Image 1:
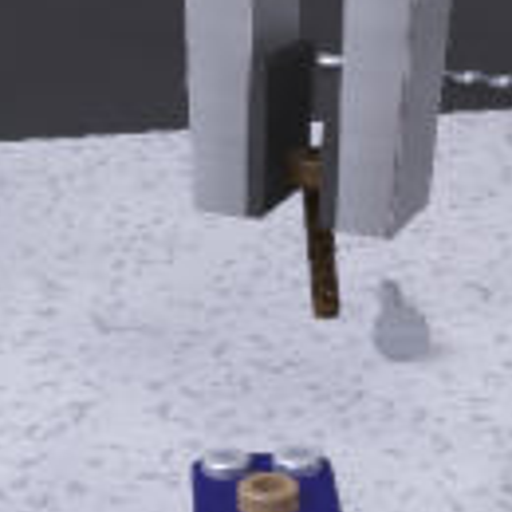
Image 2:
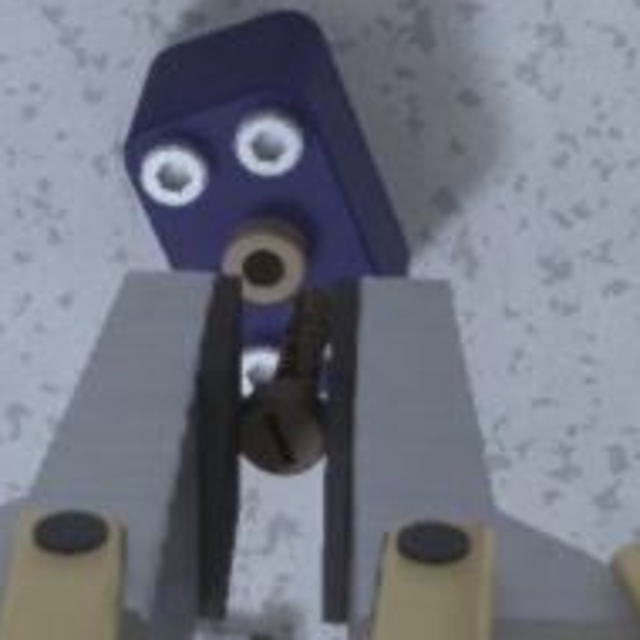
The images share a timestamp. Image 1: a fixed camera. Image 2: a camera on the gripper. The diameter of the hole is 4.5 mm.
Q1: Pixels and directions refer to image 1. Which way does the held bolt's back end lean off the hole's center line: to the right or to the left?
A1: Left

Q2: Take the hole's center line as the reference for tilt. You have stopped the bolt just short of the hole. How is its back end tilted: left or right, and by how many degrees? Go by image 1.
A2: Left, 4°
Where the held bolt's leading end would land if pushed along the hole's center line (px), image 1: (330, 463)
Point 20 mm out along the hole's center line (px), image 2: (246, 371)
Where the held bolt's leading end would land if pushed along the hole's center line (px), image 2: (328, 193)

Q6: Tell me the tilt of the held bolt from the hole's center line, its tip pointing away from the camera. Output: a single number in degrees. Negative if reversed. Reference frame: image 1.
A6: -1
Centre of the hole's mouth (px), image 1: (267, 484)
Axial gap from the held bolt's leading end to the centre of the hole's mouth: 22.7 mm
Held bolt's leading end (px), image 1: (327, 314)
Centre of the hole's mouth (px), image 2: (263, 269)
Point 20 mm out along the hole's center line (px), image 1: (262, 352)
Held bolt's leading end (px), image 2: (315, 304)

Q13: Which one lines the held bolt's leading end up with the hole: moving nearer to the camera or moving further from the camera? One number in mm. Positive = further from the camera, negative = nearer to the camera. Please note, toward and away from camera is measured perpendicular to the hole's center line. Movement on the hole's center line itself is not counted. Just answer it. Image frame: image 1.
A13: -6.6
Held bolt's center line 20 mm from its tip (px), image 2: (284, 422)
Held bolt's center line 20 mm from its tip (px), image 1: (314, 172)

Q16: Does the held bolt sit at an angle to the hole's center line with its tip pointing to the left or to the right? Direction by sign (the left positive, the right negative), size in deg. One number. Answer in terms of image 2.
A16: -4

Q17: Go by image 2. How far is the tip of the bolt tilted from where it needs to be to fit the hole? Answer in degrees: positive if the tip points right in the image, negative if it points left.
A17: +4°
